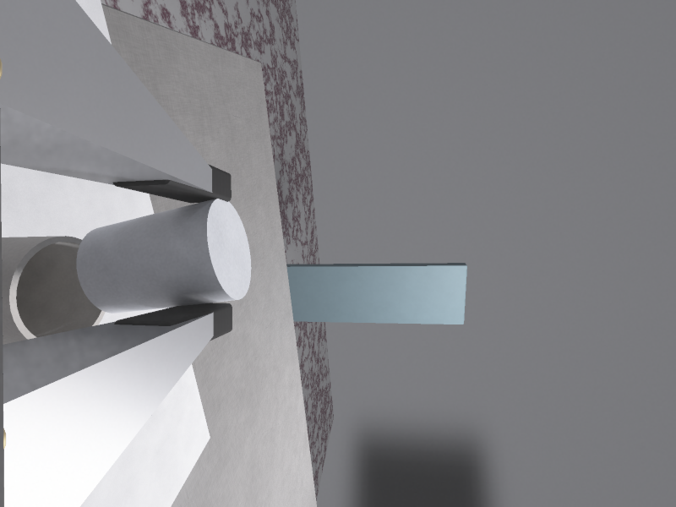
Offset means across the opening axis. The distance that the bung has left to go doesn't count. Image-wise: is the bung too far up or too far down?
Too far up
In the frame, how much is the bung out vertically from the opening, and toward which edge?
6.4 mm, toward the top edge
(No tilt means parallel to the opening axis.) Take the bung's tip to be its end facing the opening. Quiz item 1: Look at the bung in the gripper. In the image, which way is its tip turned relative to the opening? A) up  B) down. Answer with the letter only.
B
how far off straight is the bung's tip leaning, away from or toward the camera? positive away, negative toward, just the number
-2°
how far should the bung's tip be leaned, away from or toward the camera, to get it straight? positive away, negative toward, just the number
+2°
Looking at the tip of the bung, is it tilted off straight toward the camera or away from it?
Toward
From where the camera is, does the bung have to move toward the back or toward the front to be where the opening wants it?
front
